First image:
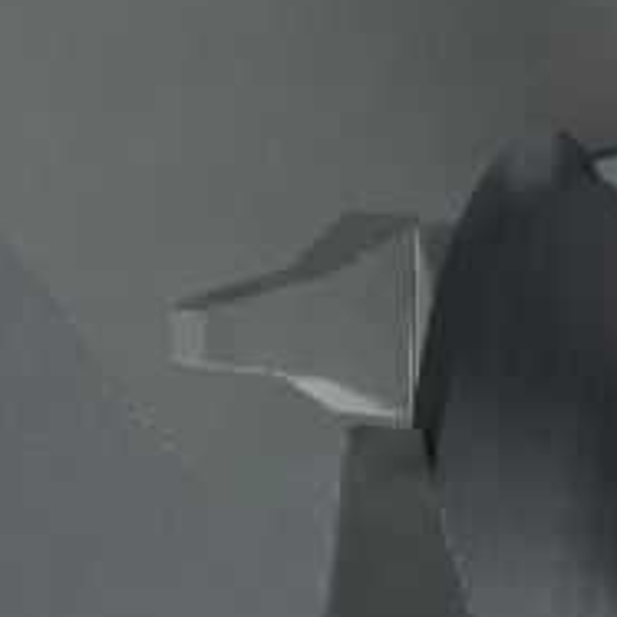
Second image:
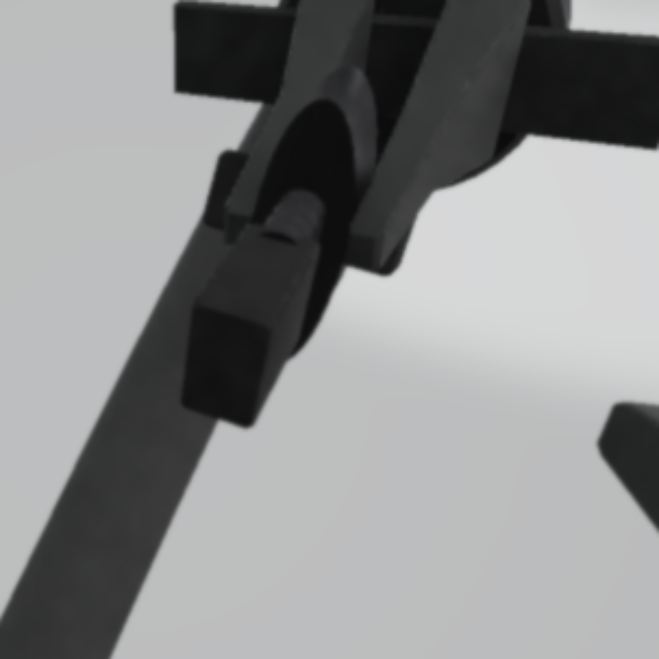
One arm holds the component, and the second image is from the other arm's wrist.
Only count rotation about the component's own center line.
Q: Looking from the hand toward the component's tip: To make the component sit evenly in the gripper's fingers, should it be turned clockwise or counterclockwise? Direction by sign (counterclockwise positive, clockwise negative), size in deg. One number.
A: -6
